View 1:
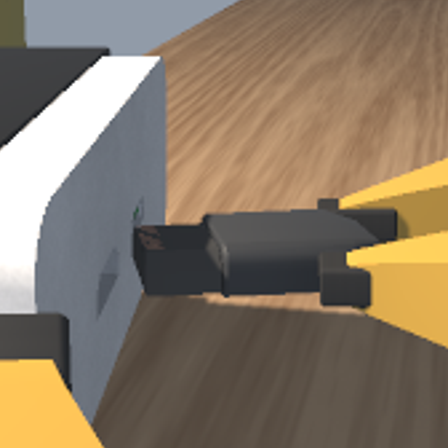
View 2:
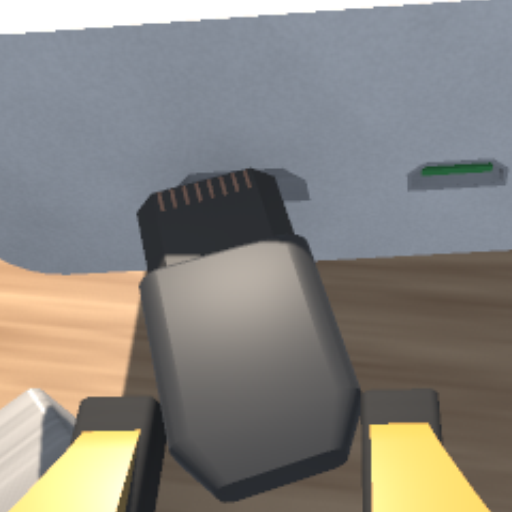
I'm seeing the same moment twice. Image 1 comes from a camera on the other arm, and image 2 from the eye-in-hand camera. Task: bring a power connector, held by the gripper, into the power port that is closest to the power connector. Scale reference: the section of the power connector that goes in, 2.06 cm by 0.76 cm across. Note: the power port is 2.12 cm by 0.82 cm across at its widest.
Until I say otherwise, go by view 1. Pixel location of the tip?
[138, 257]

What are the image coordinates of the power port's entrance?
[108, 277]

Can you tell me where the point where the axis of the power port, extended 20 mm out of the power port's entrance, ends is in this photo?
[209, 285]

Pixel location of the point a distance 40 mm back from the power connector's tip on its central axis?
[344, 247]

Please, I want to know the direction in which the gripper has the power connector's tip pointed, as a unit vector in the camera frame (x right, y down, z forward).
[-1.00, 0.05, -0.02]

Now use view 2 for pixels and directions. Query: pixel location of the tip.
[207, 196]

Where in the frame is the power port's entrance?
[241, 188]

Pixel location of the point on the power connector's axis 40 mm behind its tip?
[274, 444]

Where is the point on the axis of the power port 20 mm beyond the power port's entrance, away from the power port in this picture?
[231, 294]

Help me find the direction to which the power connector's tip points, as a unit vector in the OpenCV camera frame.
[-0.32, -0.81, 0.50]

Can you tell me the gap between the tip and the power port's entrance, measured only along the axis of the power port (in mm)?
6.7 mm

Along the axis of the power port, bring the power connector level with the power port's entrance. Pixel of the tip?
[211, 162]

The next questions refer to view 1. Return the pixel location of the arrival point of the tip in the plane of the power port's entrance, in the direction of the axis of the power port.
[104, 255]

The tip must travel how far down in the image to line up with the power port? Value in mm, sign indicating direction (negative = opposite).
4.3

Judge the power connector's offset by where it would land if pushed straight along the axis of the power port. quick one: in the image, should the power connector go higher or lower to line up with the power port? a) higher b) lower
b

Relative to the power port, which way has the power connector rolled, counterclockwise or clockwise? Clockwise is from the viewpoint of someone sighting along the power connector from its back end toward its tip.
Clockwise

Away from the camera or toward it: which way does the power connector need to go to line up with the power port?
away

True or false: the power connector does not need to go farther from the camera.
False

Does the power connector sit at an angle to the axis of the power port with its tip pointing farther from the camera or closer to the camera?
Closer

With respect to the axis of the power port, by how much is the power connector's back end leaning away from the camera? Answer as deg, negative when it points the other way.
16

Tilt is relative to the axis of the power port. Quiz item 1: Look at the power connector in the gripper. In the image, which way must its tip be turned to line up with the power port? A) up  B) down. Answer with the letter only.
A

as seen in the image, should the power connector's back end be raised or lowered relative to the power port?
it should be lowered.
